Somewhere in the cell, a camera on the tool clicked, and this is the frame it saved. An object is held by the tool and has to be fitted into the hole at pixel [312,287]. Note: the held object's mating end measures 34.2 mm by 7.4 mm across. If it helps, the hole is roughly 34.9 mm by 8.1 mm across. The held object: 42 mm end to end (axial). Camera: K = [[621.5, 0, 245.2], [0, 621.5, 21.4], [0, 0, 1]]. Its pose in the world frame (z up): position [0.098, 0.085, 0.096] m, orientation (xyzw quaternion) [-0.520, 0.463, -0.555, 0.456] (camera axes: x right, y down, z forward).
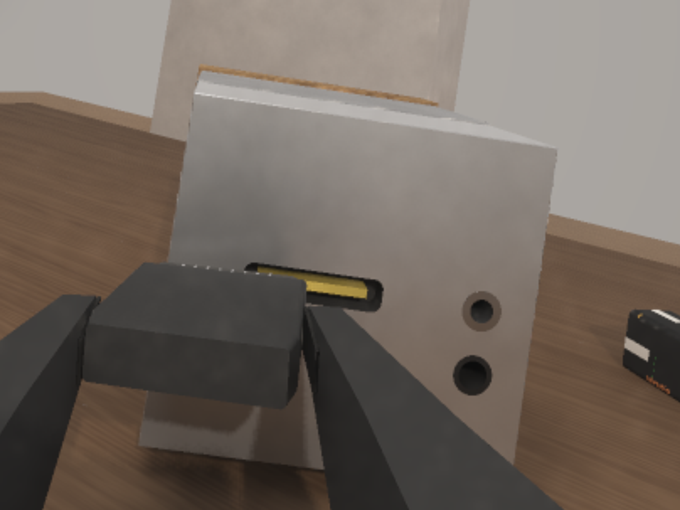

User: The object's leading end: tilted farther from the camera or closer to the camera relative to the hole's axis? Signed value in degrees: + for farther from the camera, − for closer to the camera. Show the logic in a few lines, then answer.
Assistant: Leading end at x=226, y=284
30 mm back along its center line: x=199, y=336
If it were straight, that would be at x=228, y=349
The difference has a component of 17.8 px closer to the camera
At about 5.41 px/mm, that's 17.8 / 5.41 = 3.3 mm
Its rear end leans asin(3.3 / 30) = 6° that way, so its leading end points farther from the camera
Answer: 6
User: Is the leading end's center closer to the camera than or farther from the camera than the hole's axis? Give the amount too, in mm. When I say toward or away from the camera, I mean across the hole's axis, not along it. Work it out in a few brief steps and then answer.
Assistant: Leading end at x=226, y=284, hole at x=312, y=287
Gap along the axis ≈ 6.2 mm
Pushed straight in, it lands at x=225, y=274
Its miss has a component of 32.1 px closer to the camera
Scale that way ≈ 4.11 px/mm
Offset = 32.1 / 4.11 = 7.8 mm
Answer: 7.8 mm closer
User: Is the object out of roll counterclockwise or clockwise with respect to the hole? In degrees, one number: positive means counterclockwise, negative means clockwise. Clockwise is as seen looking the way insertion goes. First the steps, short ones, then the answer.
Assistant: Across its leading end, its midline runs from x=155, y=276 to x=299, y=293
Matched to the hole, that would run from x=156, y=269 to x=298, y=300
So it's rolled about 5° counterclockwise
Answer: 5
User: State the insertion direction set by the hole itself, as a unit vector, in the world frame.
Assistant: [1.00, 0.00, 0.00]
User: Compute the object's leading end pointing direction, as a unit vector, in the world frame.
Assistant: [0.98, -0.19, -0.05]
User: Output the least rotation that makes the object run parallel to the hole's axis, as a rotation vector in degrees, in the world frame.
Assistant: [0, -3, 11]
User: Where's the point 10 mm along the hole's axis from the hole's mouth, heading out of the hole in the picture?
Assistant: x=319, y=305
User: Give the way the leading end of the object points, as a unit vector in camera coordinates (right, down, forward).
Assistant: [0.14, 0.10, 0.99]
